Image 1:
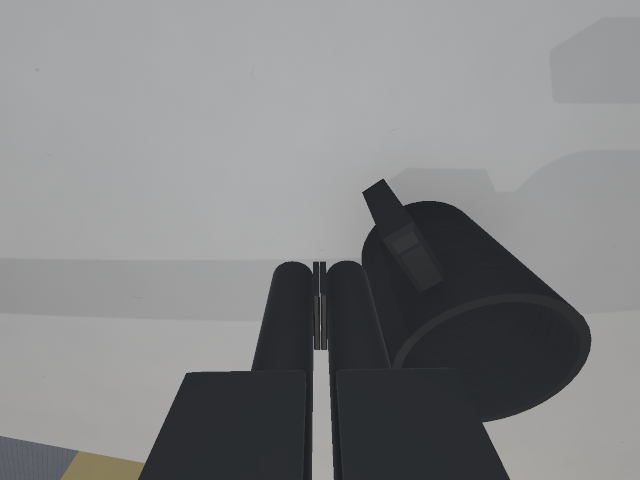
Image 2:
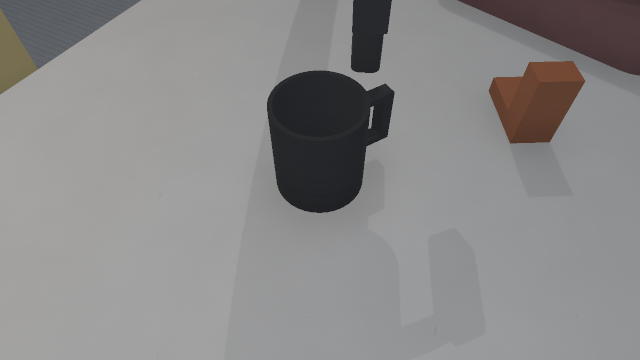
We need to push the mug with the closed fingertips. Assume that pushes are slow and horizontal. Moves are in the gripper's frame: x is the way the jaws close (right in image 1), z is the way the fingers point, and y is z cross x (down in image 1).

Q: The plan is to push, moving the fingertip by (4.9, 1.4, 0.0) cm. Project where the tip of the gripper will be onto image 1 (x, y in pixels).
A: (450, 316)

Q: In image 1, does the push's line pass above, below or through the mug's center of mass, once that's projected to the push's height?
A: Above it

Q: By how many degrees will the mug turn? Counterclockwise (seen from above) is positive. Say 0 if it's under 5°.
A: -14

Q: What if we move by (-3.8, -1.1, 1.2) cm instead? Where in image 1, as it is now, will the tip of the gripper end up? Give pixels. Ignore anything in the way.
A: (215, 245)

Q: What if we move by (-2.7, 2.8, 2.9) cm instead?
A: (263, 298)

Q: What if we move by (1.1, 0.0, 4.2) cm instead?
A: (342, 233)

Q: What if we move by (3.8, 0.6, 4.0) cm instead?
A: (397, 245)
